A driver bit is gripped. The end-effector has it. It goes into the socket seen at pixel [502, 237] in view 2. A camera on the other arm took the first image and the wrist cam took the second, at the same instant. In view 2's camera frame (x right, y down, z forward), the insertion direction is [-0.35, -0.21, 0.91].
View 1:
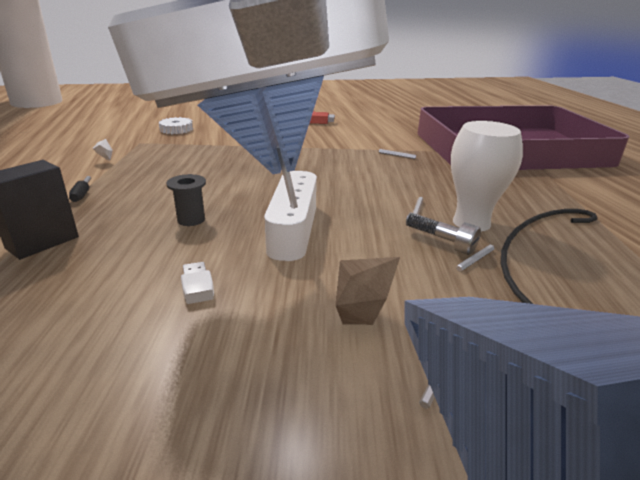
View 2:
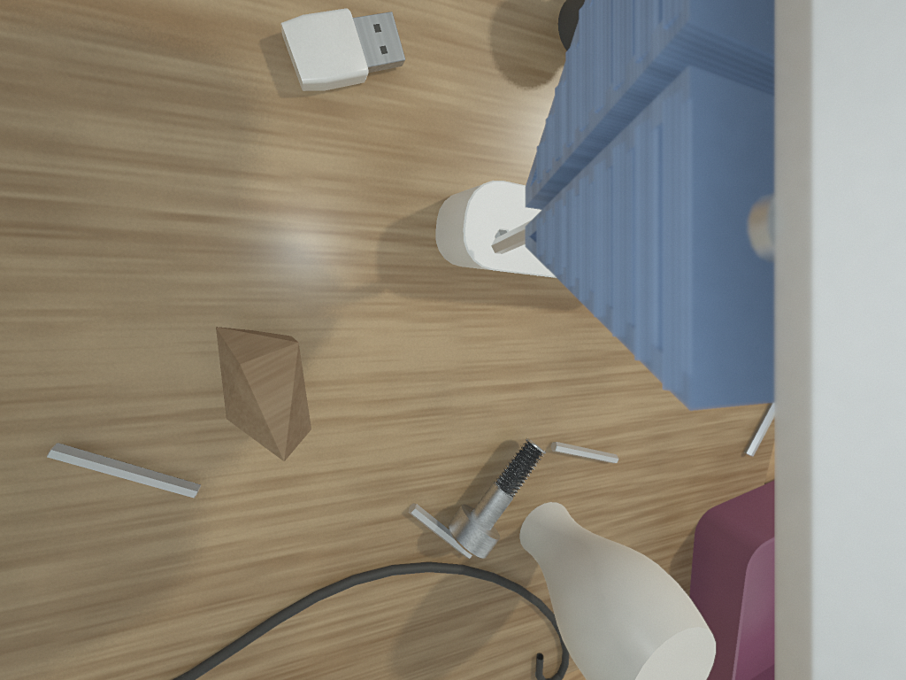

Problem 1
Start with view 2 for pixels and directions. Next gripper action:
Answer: Tilt the driver bit's back end 12.2 degrees down in the image and 2.1 degrees toward the camera, pivoting on its tip. Twist it 2.3 degrees clockwise, as seen from its back end. Move the driver bit 2.5 mm up in the image and 5.1 mm away from the camera. Then slide it straight in.
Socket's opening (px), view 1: (290, 214)
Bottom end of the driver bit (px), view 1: (294, 207)
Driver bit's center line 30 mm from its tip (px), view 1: (283, 159)
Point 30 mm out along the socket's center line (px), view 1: (290, 167)
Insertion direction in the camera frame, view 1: [-0.02, 0.87, 0.50]
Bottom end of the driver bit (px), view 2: (498, 246)
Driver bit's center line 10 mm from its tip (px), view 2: (517, 237)
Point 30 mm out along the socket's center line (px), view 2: (566, 233)
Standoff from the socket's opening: 7.1 mm
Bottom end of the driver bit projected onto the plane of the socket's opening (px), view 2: (486, 246)
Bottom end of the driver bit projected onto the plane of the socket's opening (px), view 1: (294, 218)
